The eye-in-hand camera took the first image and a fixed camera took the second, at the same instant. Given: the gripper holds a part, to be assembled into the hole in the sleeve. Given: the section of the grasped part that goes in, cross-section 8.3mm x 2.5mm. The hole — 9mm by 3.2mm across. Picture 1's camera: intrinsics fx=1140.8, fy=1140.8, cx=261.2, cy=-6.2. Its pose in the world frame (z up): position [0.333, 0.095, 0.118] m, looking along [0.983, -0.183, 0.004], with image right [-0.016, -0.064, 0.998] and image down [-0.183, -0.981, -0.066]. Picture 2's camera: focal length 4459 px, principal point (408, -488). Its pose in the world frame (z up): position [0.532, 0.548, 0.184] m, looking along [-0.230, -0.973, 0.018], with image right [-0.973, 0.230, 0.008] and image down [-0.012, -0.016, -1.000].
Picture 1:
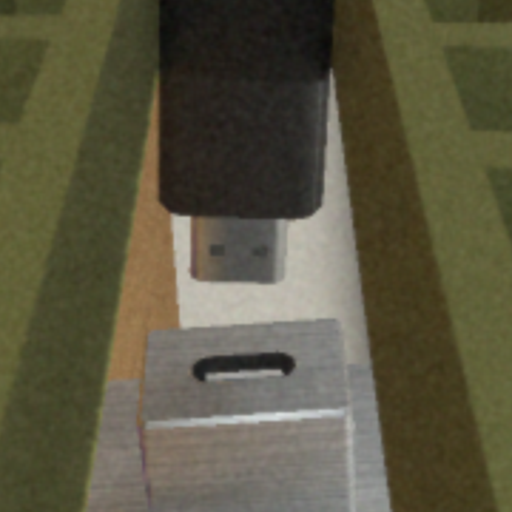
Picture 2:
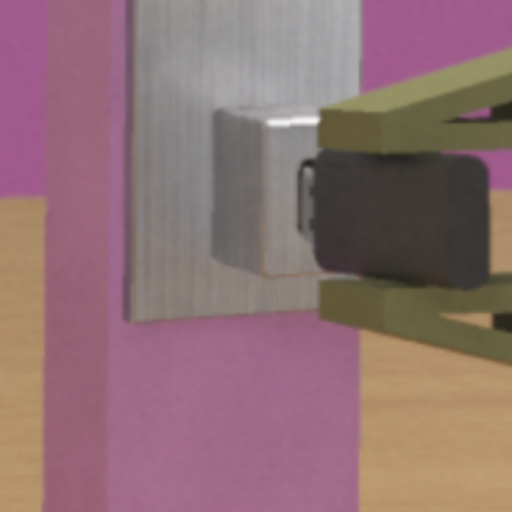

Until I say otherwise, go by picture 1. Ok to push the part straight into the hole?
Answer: No. Tilt the part's tail end 6° left and 5° closer to the camera, pivoting on its tip. Shift the part 3.1 mm closer to the camera. Then push it straight in.
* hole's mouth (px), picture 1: (243, 367)
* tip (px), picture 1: (237, 276)
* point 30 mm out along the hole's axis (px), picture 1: (217, 57)
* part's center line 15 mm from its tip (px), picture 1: (243, 117)
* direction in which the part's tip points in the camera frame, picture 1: [-0.04, 0.95, 0.31]
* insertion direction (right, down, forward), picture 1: [0.06, 0.92, 0.40]
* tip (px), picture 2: (311, 207)
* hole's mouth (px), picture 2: (310, 197)
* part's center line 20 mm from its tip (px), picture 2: (372, 213)
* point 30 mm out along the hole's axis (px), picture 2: (425, 232)
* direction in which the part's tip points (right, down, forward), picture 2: [-0.35, 0.11, 0.93]
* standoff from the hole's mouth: 7.2 mm
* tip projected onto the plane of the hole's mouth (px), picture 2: (285, 199)
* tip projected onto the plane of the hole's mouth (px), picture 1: (243, 342)
